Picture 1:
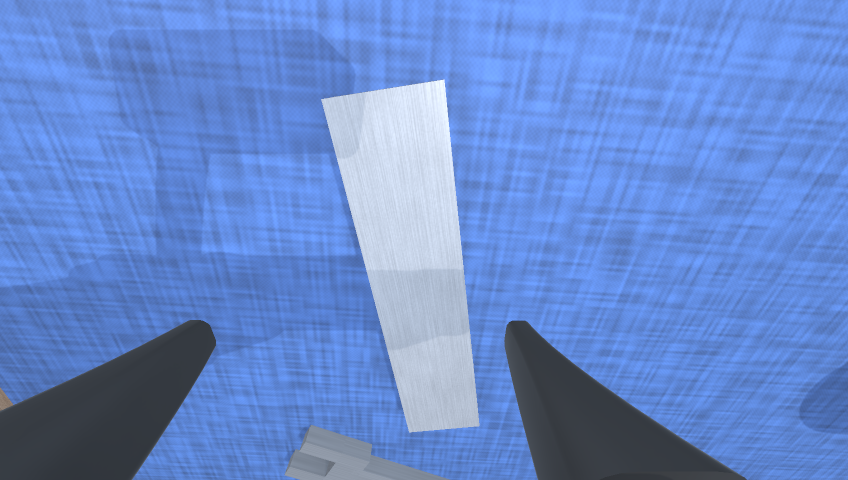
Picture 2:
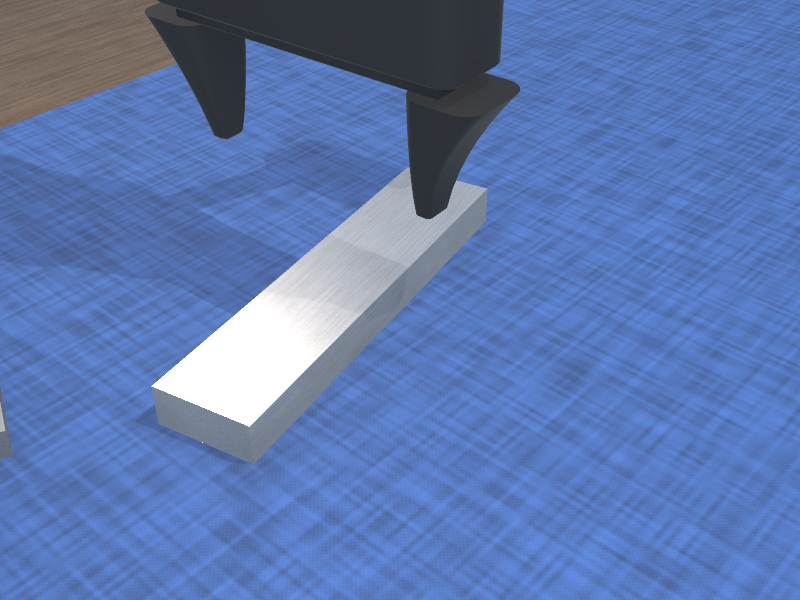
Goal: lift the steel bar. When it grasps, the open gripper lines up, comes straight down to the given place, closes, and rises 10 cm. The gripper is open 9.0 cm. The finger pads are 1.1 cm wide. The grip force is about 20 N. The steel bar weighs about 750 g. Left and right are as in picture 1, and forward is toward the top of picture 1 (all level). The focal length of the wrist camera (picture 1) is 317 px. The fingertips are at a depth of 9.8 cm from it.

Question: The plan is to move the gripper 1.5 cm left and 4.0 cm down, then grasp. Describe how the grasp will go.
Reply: A finger hits the steel bar on the way in.

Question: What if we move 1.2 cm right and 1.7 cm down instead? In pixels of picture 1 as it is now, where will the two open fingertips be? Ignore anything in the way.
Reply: (273, 299) and (527, 300)

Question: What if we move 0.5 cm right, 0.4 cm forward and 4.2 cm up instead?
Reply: (100, 478) and (584, 478)

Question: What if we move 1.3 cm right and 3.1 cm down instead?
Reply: (292, 276) and (519, 277)

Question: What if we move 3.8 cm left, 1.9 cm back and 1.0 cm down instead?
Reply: (138, 354) and (387, 355)

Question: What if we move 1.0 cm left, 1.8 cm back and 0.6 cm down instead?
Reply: (208, 359) and (465, 359)

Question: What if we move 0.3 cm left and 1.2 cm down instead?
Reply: (227, 307) and (489, 307)

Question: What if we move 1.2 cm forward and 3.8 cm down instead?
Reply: (260, 241) and (487, 241)

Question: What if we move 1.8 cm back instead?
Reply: (229, 374) and (498, 375)
